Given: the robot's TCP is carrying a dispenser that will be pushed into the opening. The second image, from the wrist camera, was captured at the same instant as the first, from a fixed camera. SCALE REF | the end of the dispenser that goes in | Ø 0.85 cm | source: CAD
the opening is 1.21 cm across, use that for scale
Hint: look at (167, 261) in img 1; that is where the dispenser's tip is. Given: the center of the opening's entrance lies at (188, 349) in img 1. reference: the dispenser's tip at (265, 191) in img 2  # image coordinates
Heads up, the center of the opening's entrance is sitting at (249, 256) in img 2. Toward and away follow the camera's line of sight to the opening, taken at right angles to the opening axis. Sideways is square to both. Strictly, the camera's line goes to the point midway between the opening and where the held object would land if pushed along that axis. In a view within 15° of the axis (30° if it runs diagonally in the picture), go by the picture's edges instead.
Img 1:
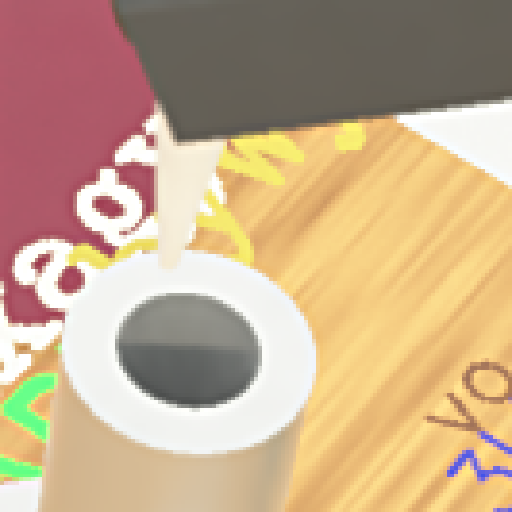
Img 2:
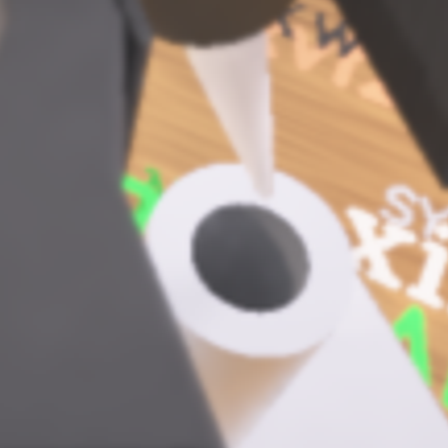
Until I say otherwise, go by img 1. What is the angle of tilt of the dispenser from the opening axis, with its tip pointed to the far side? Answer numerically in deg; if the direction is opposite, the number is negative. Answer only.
17
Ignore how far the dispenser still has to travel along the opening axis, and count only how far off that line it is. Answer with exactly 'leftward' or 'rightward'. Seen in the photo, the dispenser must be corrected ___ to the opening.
rightward
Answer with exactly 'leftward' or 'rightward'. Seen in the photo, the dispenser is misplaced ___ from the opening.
leftward
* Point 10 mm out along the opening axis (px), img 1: (202, 275)
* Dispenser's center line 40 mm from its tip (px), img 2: (219, 20)
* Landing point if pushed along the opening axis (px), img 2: (242, 230)
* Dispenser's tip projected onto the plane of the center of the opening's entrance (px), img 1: (153, 346)
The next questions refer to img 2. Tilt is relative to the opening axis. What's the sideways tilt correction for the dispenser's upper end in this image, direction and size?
Right, 14°
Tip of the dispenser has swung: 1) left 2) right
2
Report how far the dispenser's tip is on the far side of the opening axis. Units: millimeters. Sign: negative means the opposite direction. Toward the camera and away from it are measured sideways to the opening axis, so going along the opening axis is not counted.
2.2
